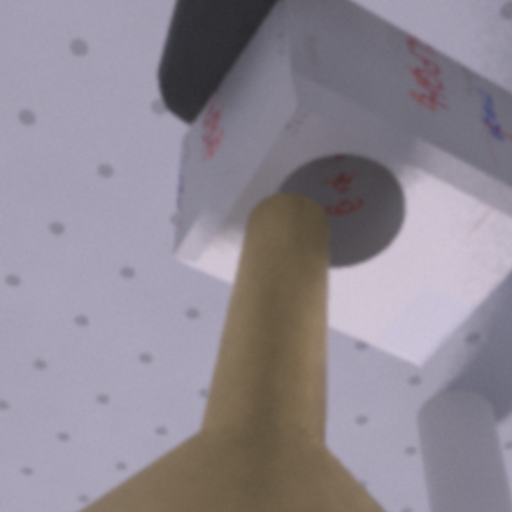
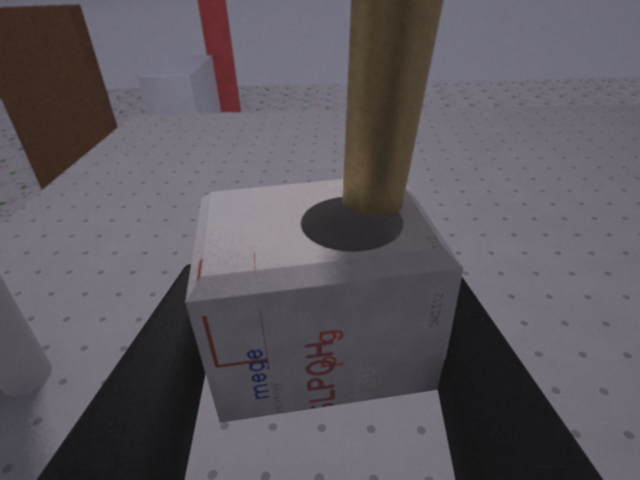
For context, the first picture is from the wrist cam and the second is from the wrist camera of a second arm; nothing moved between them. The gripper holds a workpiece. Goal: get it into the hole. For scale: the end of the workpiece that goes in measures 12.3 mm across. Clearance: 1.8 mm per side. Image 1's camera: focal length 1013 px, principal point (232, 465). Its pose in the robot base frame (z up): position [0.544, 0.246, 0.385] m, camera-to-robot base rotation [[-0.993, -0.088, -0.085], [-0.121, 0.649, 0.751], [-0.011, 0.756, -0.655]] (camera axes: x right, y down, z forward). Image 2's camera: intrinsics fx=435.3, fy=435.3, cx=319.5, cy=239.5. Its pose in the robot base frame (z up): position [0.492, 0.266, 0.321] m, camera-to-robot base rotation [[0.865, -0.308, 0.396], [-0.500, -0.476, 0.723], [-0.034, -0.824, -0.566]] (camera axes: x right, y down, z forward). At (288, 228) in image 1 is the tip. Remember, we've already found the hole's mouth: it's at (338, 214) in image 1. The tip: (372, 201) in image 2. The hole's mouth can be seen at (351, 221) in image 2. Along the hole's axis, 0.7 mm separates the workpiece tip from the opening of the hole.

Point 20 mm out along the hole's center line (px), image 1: (349, 326)
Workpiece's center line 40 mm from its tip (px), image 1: (256, 485)
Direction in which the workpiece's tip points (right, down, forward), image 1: [0.11, -0.75, 0.65]
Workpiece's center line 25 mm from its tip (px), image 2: (392, 34)
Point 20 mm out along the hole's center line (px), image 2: (352, 91)
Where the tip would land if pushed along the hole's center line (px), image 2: (372, 205)
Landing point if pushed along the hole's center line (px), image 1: (288, 225)
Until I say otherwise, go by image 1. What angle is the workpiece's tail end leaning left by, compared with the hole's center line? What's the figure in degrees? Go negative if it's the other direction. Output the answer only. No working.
+6
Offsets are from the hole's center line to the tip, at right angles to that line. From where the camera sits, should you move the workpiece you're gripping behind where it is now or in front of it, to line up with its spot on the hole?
In front
